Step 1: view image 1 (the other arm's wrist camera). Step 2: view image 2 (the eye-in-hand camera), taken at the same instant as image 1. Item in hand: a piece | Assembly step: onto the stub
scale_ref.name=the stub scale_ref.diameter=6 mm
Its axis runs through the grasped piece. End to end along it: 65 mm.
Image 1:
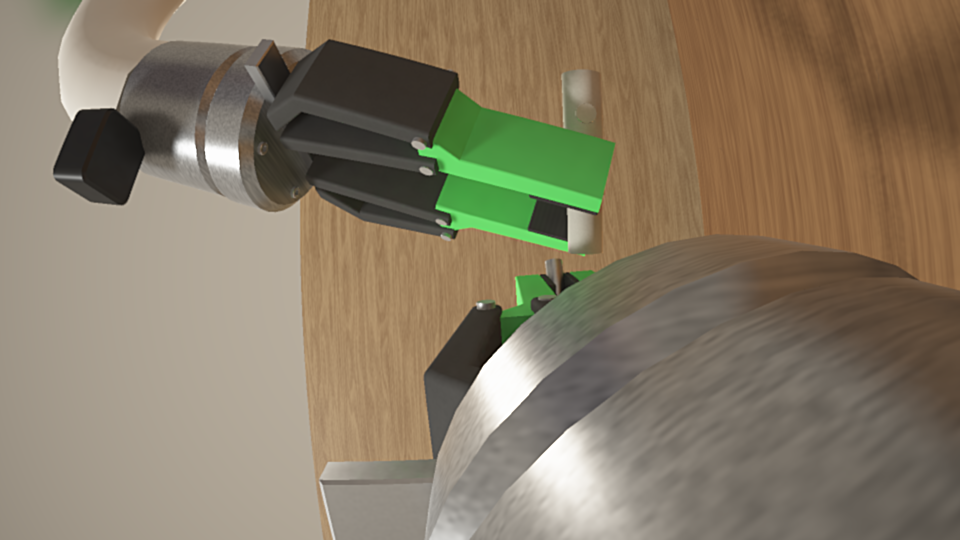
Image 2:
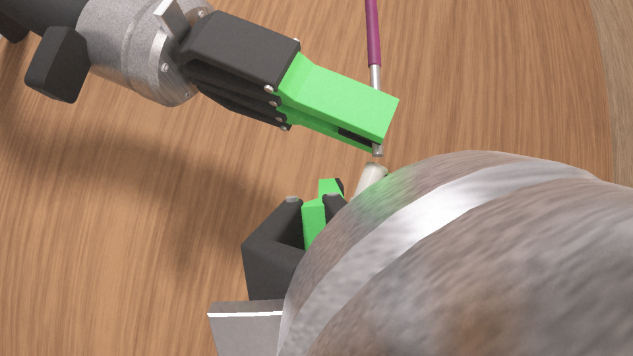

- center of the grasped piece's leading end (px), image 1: x=585, y=253
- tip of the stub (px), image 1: x=553, y=260
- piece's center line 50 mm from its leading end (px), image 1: x=582, y=113
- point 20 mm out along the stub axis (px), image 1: x=547, y=207
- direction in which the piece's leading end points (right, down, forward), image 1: [0.02, 0.99, 0.10]
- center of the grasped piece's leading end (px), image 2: x=377, y=166
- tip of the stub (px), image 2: x=377, y=155
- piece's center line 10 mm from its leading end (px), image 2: x=370, y=183
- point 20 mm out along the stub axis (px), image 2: x=378, y=194
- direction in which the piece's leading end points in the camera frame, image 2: [0.37, -0.92, 0.14]
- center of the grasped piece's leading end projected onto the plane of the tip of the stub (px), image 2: x=377, y=162
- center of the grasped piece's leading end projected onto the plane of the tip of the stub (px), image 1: x=586, y=259
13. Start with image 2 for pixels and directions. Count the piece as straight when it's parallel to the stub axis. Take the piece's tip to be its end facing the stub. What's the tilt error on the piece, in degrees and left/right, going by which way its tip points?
21° right
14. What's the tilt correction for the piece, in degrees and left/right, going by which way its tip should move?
21° left
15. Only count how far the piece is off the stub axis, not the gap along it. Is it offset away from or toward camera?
Away
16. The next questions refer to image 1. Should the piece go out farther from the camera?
No
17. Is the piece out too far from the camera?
Yes
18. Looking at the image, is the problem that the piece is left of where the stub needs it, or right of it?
It's right of it.
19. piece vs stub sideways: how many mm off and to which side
12 mm, right
